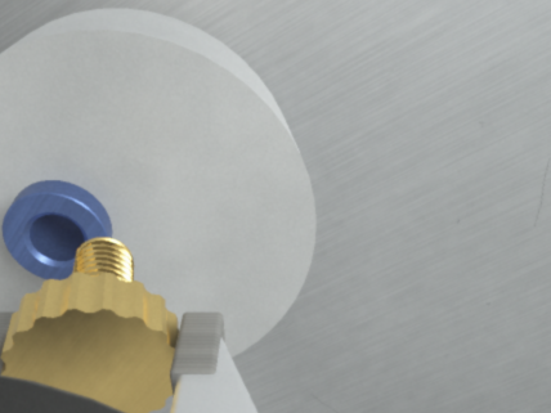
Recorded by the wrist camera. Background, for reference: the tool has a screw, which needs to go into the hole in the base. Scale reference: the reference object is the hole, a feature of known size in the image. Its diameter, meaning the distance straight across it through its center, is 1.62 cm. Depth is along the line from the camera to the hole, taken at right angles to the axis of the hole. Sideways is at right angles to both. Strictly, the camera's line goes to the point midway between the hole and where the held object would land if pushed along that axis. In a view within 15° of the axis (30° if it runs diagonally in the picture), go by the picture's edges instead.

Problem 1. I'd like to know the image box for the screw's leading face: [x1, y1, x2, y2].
[78, 237, 131, 280]
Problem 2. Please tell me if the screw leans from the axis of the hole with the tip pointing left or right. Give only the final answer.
Left
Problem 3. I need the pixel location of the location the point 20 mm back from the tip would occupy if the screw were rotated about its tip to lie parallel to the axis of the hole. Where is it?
(94, 299)
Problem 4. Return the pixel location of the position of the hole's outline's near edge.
(63, 218)
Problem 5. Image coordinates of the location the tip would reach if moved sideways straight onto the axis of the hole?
(43, 270)
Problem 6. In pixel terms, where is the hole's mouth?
(56, 240)
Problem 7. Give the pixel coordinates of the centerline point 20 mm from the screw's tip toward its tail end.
(101, 304)
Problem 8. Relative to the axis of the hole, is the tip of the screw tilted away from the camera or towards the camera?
Towards
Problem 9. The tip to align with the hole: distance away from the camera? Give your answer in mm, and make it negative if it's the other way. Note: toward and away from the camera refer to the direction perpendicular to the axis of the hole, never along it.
10.3
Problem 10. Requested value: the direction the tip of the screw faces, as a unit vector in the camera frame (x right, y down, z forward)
[-0.18, -0.68, 0.71]
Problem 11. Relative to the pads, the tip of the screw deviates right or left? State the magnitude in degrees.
10° left
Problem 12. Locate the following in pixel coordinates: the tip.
(105, 259)
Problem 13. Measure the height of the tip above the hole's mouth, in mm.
17.5
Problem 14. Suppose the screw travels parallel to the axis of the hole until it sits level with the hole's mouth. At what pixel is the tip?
(112, 230)
